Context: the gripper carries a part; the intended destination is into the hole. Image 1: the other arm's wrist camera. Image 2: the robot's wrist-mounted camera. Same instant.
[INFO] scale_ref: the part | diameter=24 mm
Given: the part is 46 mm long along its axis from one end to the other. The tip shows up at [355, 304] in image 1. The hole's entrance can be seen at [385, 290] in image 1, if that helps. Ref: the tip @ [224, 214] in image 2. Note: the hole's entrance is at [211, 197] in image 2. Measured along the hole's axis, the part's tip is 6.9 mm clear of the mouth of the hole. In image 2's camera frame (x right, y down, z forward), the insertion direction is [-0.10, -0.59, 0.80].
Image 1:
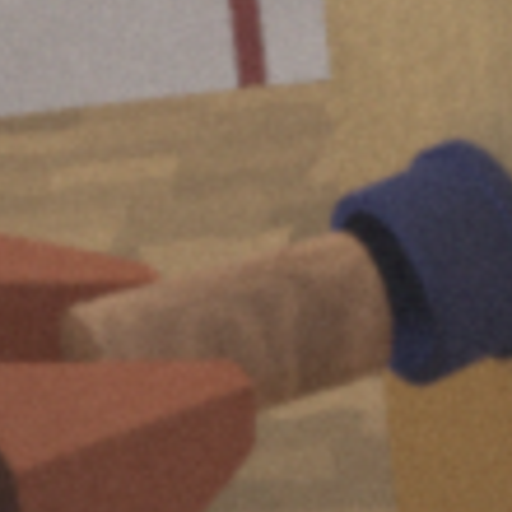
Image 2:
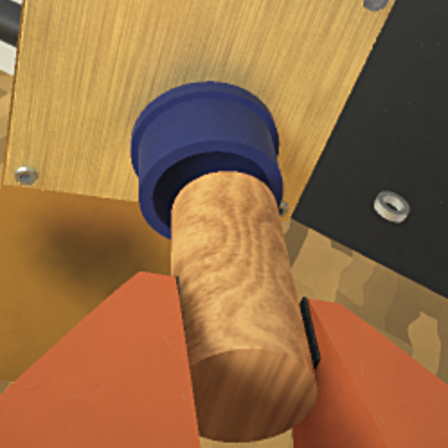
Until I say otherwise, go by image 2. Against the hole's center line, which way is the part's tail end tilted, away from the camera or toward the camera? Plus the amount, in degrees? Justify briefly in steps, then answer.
Tip at [224, 214]
30 mm back along its center line: [235, 319]
If it were straight, that would be at [242, 330]
The difference has a component of 10.9 px toward the camera
At about 3.2 px/mm, that's 10.9 / 3.2 = 3.4 mm
Its tail end leans asin(3.4 / 30) = 7° that way, so its tip points away from the camera
Answer: Toward, 7°
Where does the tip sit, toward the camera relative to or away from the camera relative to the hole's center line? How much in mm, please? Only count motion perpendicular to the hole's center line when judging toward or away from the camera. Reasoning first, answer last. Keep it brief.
Image 2: tip at [224, 214], hole at [211, 197]
Image 1: tip at [355, 304], hole at [385, 290]
Let g be the gap along the axis, d the offset away from image 2's camera, and s the offset to the right in image 2
s ≈ 2.3 mm
In image 2 it looks 4.3 mm out along the axis: 0.7 g + 0.71 d - 0.01 s = 4.3
In image 1 it looks 0.0 mm across the axis (down is positive): 0.96 d + 0.28 s = 0.0
Solving: g = 6.9 mm, d = -0.7 mm
Answer: Toward, 0.7 mm
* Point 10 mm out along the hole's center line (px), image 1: [334, 313]
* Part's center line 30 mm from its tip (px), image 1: [185, 354]
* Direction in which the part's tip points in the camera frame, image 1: [0.81, -0.30, 0.50]
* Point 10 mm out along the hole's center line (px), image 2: [216, 228]
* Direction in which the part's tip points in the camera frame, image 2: [-0.05, -0.50, 0.86]
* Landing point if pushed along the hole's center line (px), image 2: [221, 193]
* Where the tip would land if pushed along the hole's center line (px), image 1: [391, 288]
